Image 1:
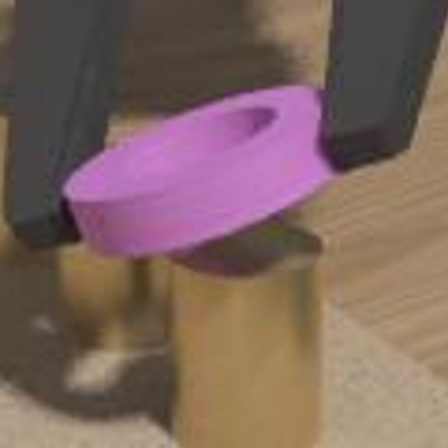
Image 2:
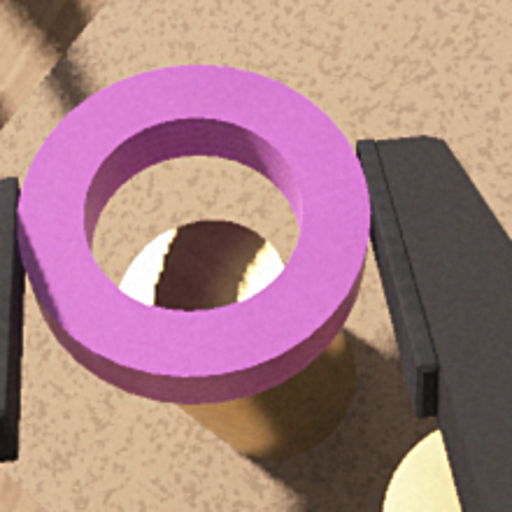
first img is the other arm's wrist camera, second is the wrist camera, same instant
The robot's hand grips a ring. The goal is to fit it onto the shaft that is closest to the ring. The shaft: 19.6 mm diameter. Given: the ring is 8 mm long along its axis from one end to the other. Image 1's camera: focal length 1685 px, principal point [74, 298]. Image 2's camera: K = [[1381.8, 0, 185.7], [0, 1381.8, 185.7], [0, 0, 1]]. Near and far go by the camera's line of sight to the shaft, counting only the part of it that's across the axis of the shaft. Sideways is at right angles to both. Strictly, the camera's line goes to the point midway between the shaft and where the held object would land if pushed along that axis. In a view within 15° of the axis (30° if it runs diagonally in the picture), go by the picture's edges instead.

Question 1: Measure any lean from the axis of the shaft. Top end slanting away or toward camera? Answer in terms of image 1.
away
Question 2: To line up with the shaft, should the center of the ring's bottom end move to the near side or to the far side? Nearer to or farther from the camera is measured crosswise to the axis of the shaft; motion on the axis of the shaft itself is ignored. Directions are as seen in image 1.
far side
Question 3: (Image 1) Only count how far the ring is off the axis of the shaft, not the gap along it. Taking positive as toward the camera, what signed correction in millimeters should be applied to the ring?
-2.1 mm
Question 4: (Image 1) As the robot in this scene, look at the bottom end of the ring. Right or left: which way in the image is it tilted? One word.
right
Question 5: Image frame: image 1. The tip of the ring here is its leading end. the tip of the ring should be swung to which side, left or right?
left
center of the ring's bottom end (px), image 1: [215, 197]
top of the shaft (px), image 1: [244, 247]
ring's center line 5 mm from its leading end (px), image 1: [201, 160]
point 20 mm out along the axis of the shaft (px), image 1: [243, 93]
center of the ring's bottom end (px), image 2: [196, 246]
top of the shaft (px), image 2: [199, 305]
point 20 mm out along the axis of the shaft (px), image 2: [120, 230]
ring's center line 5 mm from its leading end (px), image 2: [194, 223]
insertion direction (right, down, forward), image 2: [0.37, 0.42, 0.83]
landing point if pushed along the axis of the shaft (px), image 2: [222, 273]
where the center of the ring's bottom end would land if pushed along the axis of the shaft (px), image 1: [216, 254]
